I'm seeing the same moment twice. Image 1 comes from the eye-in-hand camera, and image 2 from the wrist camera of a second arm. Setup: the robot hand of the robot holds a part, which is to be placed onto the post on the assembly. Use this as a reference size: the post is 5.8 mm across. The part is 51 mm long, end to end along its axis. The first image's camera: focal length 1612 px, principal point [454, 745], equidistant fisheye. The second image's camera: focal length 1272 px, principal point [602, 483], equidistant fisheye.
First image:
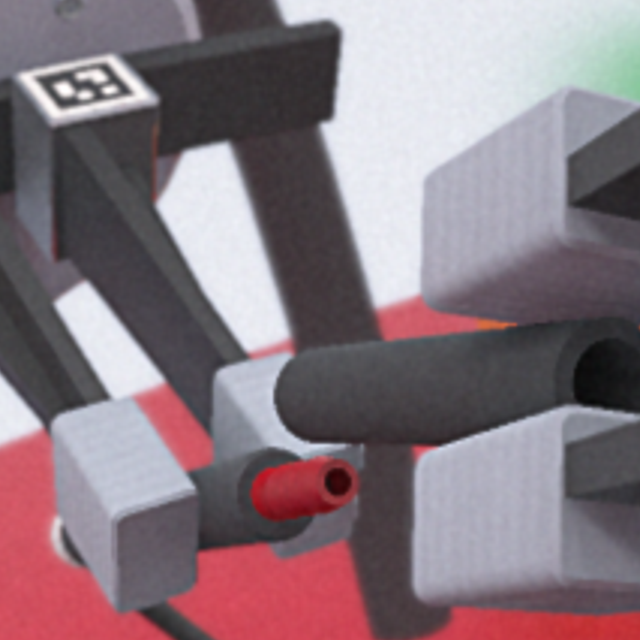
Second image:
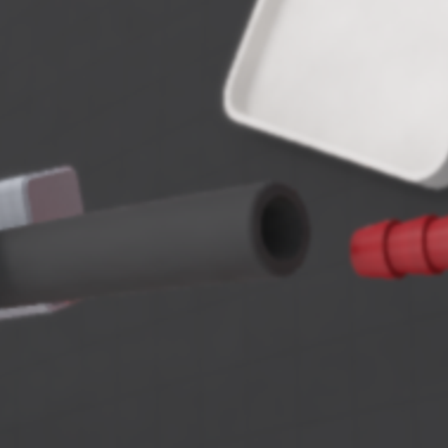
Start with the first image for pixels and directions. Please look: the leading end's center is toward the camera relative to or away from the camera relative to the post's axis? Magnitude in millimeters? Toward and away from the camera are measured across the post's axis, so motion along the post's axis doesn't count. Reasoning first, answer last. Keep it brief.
The first image: leading end at [317, 396], post at [337, 482]
The second image: leading end at [282, 228], post at [362, 253]
Let g be the gap along the axis, d the offset away from the first image's camera, and s the offset downward in the first image
s ≈ -8.5 mm
In the first image it looks -0.4 mm out along the axis: 0.4 g + 0.91 d + 0.06 s = -0.4
In the second image it looks 7.2 mm out along the axis: 0.87 g + 0.1 d - 0.49 s = 7.2
Solving: g = 3.7 mm, d = -1.5 mm
=> 1.5 mm toward

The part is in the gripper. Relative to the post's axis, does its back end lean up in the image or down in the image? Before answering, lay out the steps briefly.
Leading end at [317, 396]
50 mm back along its center line: [602, 384]
If it were straight, that would be at [606, 305]
The difference has a component of 76.6 px down in the image
At about 14.94 px/mm, that's 76.6 / 14.94 = 5.1 mm
Its back end leans asin(5.1 / 50) = 6° that way, so its leading end points up in the image
=> down
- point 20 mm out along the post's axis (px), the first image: [430, 464]
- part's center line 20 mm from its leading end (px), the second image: [134, 249]
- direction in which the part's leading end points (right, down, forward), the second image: [0.90, 0.02, -0.43]
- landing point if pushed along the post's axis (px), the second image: [315, 224]
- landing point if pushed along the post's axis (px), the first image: [302, 401]
